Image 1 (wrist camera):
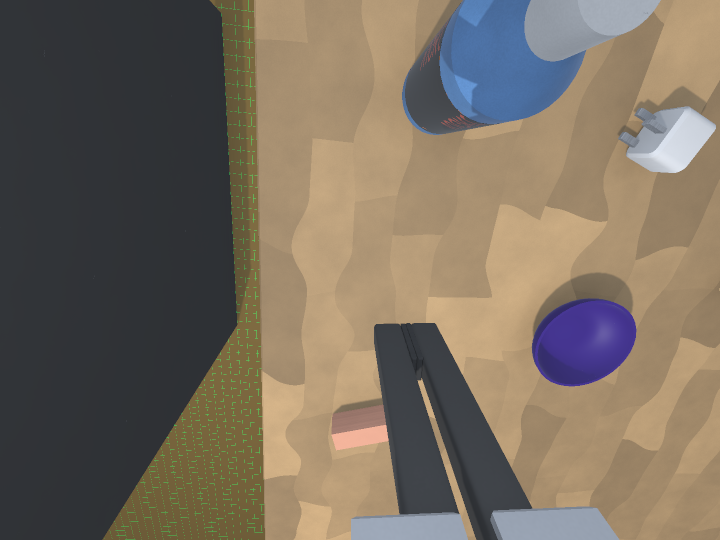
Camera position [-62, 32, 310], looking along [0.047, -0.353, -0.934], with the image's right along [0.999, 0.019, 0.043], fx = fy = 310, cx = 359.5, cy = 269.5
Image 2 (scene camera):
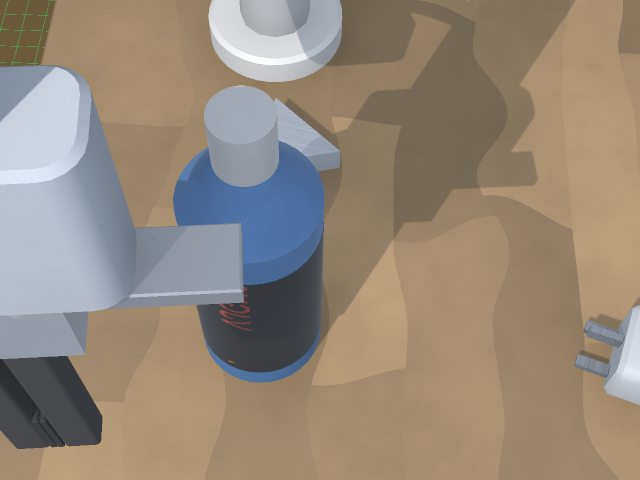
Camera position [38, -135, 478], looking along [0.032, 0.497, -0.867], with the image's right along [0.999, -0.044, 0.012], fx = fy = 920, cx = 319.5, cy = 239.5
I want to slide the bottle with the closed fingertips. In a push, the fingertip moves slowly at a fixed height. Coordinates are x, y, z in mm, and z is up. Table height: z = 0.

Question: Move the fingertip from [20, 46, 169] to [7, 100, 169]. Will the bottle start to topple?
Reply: Yes.
